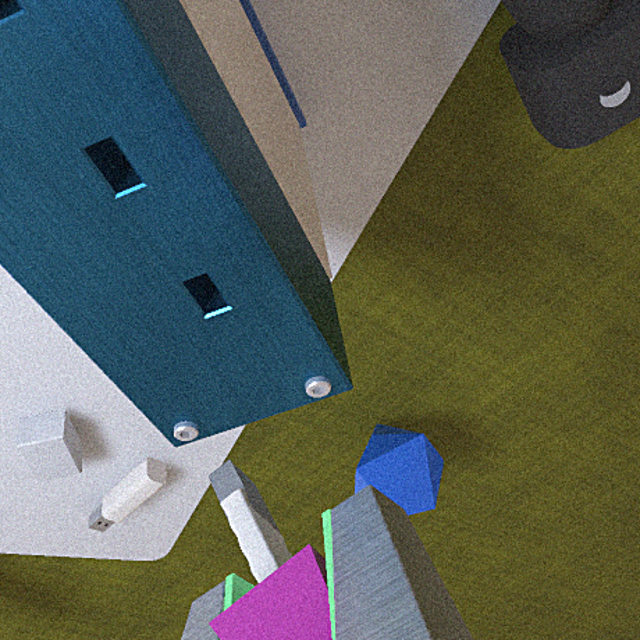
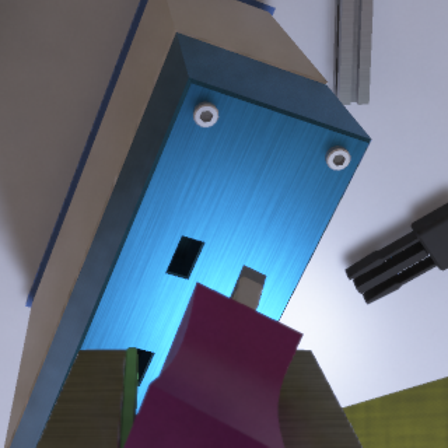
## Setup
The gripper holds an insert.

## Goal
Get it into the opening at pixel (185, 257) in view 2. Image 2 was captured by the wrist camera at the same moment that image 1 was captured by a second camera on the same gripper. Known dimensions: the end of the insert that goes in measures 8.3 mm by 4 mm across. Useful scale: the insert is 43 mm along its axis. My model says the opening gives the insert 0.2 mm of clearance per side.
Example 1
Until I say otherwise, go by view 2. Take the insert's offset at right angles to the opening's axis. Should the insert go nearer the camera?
No
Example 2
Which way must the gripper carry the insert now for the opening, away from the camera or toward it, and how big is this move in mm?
Away from the camera, 10.0 mm.
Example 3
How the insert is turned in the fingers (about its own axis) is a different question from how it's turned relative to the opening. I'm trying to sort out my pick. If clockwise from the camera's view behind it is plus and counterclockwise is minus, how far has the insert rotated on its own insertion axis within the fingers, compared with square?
20°
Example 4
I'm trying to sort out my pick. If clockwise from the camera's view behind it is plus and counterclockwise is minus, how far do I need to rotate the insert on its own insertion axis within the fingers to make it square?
-20°
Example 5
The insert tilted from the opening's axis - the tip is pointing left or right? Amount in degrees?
Right, 18 degrees
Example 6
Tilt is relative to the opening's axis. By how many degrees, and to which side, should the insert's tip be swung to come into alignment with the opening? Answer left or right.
18 degrees, left
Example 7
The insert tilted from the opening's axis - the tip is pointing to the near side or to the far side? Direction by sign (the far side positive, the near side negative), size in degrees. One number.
12
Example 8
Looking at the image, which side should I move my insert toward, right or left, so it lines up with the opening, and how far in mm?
Left, 9.7 mm
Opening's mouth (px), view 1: (206, 296)
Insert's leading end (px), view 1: (231, 478)
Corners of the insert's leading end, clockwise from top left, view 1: (208, 475), (229, 459), (253, 482), (233, 497)
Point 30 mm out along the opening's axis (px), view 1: (208, 457)
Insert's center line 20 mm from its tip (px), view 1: (289, 596)
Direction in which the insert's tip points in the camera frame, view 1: [-0.41, -0.45, 0.79]
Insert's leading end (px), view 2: (246, 290)
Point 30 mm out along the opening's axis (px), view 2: (202, 372)
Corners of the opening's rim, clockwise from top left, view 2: (183, 237), (203, 243), (187, 277), (167, 272)
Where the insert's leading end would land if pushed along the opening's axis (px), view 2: (223, 206)
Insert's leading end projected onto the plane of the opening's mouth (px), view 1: (225, 349)
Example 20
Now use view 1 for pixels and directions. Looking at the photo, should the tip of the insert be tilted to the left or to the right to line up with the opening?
To the right.
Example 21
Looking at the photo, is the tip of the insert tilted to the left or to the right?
To the left.
